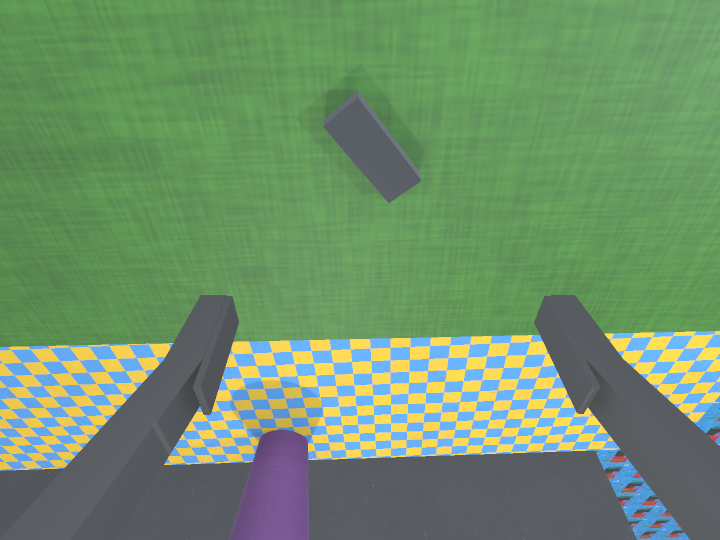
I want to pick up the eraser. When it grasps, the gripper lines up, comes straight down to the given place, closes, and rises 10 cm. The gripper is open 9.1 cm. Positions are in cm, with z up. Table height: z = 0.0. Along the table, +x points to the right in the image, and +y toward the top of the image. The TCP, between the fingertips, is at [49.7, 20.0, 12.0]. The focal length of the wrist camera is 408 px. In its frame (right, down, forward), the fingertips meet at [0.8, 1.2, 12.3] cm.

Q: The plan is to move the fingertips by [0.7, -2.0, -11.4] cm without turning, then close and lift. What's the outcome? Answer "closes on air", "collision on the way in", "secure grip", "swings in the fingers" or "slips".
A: slips

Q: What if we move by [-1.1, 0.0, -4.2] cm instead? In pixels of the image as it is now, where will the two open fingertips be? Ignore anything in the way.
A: [233, 232] and [472, 233]

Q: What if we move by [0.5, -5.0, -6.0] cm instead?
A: [294, 297] and [479, 297]

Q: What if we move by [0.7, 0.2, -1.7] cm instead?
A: [269, 268] and [544, 268]

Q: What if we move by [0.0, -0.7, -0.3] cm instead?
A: [242, 319] and [529, 319]
